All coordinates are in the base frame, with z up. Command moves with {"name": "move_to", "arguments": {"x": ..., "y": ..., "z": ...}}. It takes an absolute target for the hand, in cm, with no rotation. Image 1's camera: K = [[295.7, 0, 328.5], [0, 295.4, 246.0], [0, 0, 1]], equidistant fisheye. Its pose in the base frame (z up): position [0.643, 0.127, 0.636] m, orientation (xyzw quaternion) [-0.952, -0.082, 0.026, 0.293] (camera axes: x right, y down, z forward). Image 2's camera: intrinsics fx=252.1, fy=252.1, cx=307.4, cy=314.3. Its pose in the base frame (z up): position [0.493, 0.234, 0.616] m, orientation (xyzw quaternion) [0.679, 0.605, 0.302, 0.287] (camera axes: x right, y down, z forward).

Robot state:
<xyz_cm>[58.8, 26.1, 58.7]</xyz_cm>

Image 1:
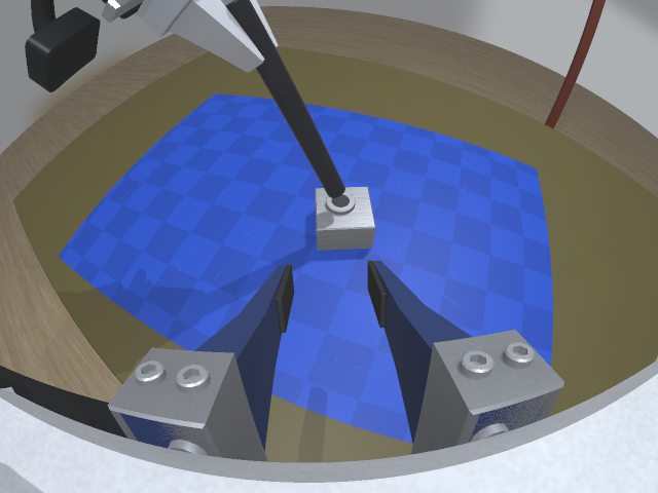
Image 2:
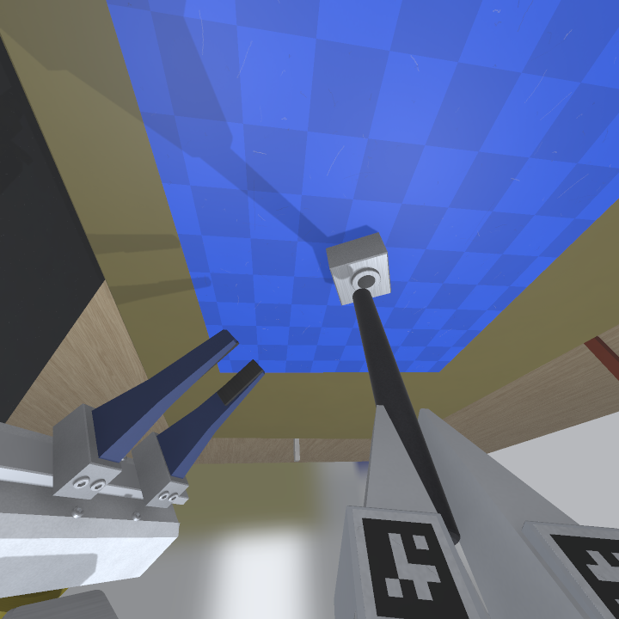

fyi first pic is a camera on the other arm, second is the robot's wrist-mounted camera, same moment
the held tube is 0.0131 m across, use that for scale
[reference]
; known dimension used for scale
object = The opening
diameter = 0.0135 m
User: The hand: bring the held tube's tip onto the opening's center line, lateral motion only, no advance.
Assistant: {"name": "move_to", "arguments": {"x": 59.0, "y": 26.8, "z": 58.7}}
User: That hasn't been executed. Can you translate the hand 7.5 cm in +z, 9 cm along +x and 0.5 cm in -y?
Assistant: {"name": "move_to", "arguments": {"x": 67.8, "y": 25.6, "z": 66.2}}
